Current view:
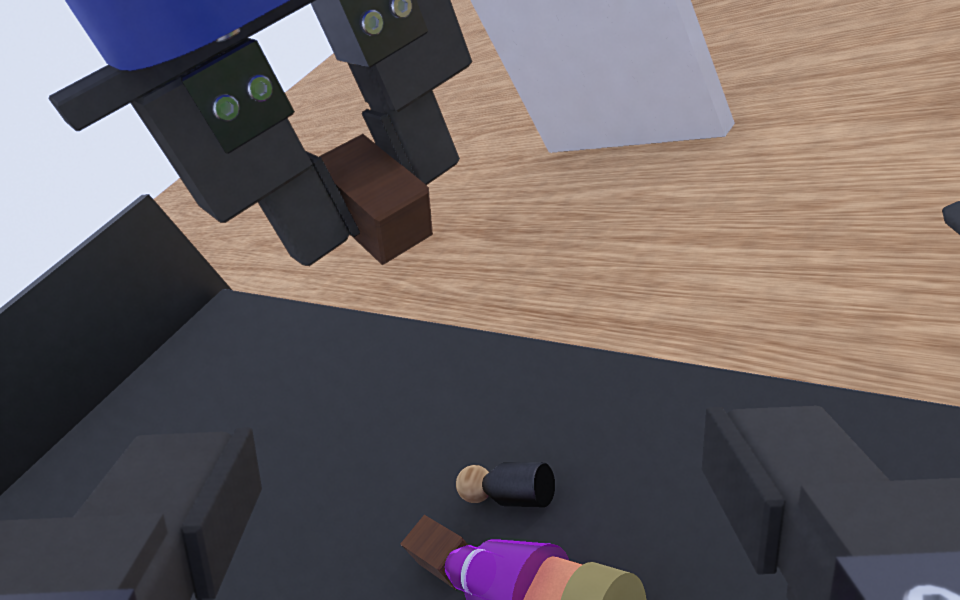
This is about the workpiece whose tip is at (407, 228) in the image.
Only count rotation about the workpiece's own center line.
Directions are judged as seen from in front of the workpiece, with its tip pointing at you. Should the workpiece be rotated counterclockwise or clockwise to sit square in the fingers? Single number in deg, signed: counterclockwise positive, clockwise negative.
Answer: 6

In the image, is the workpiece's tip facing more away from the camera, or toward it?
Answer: Toward

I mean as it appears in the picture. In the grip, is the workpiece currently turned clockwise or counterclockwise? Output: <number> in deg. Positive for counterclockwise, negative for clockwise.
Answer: -6

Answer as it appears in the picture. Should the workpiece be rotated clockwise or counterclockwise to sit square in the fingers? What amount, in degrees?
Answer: Counterclockwise, 6°
